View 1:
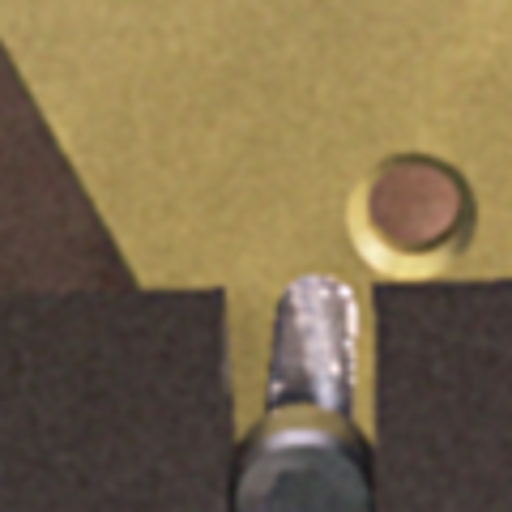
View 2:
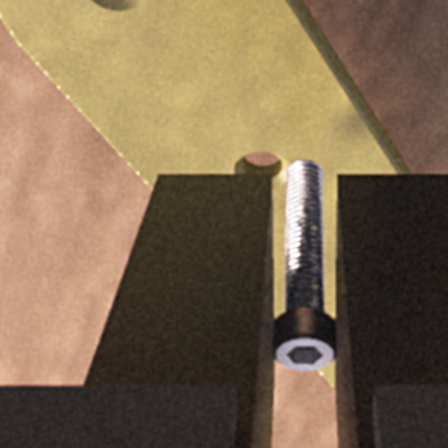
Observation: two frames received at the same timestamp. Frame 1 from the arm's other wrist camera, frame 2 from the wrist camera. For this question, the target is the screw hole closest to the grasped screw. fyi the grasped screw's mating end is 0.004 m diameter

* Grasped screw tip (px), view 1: [315, 313]
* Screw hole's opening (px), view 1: [413, 215]
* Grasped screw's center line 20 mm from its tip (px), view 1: [304, 471]
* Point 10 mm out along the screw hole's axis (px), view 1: [415, 279]
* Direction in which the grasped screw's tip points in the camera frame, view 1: [-0.03, -0.11, 0.99]
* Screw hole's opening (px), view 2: [261, 171]
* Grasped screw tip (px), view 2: [304, 170]
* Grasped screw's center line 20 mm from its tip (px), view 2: [304, 321]
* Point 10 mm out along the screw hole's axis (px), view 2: [259, 239]
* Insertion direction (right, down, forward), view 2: [0.00, -0.79, 0.62]
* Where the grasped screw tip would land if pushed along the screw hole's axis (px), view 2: [304, 148]
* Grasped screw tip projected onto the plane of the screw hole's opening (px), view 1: [317, 290]
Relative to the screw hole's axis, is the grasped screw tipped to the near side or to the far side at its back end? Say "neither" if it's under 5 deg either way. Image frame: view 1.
neither
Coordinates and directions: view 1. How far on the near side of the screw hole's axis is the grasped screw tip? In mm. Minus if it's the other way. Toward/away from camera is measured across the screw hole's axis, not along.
-3.9
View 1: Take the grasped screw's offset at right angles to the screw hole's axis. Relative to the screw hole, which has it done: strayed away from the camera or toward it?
away
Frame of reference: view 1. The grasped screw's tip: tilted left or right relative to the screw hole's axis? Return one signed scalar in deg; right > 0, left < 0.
0
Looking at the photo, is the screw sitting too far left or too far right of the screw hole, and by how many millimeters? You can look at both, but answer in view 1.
Too far left, 4.7 mm
